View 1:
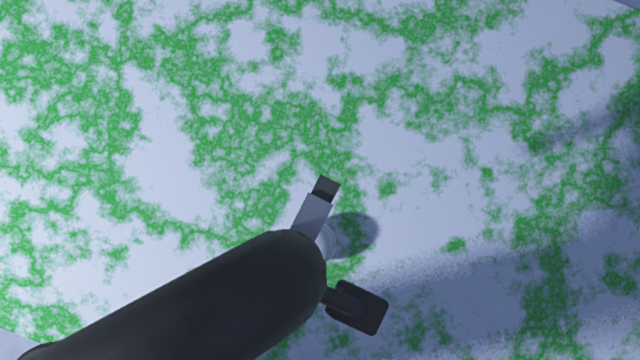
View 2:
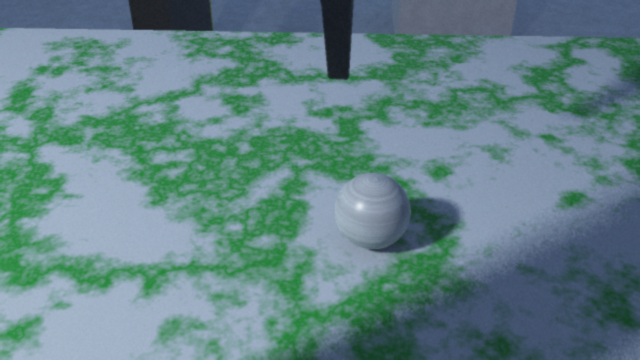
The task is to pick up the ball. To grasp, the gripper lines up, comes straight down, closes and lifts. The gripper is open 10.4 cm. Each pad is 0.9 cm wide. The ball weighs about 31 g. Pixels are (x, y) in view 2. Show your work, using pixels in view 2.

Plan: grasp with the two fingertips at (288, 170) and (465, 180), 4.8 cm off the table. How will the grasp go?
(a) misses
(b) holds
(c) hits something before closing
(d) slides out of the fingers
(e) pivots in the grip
Way in: clear.
Between the pads: nothing. They close 0.2 cm short of it.
Answer: a
